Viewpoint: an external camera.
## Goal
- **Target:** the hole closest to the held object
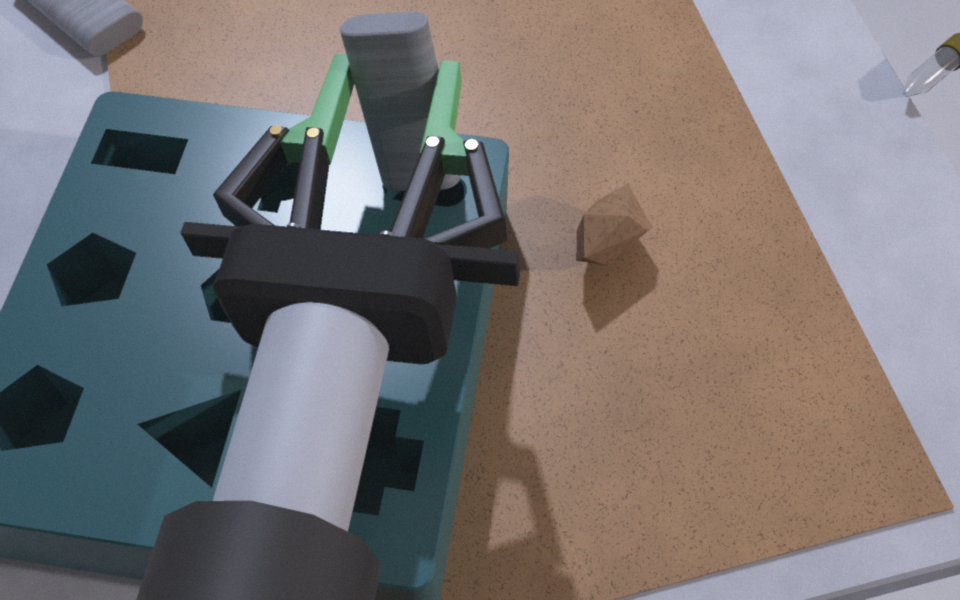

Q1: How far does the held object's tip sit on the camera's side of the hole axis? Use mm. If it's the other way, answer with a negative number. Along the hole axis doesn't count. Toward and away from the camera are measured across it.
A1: -0.7
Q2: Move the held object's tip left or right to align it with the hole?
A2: right
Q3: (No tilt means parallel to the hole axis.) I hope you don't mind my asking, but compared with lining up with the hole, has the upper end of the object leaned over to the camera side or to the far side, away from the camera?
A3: Far side
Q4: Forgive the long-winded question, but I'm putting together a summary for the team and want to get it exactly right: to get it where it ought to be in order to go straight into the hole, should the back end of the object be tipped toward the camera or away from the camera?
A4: Toward
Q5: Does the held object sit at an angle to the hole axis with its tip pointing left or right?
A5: right
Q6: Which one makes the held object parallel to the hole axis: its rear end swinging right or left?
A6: right
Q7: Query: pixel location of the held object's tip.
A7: [421, 180]
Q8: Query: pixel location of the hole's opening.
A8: [424, 187]
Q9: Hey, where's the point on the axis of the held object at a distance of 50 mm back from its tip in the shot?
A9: [397, 83]
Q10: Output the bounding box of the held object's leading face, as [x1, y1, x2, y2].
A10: [384, 169, 459, 190]
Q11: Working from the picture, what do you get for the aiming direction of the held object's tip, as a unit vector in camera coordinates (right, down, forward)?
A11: [0.16, 0.72, 0.67]
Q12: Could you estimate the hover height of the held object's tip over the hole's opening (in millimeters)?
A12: 4.6 mm
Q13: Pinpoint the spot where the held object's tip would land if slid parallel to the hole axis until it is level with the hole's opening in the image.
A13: [422, 186]
